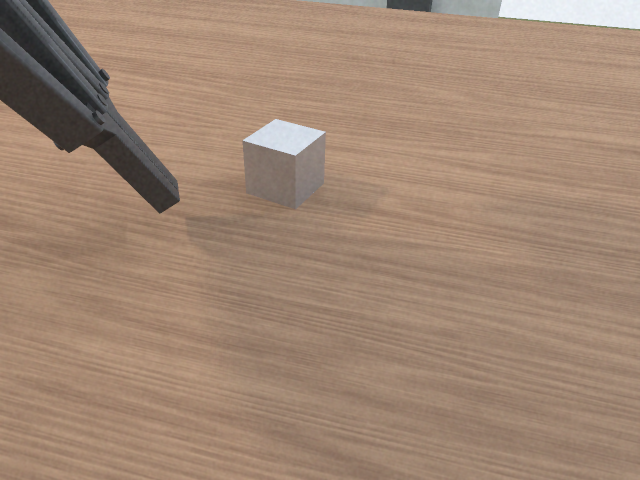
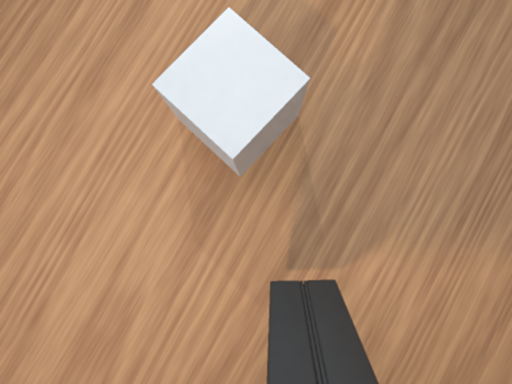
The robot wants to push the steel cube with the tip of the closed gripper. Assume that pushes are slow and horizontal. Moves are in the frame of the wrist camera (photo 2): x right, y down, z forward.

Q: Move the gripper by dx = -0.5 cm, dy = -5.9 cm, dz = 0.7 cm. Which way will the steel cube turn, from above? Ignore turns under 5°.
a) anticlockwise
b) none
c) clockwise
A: a
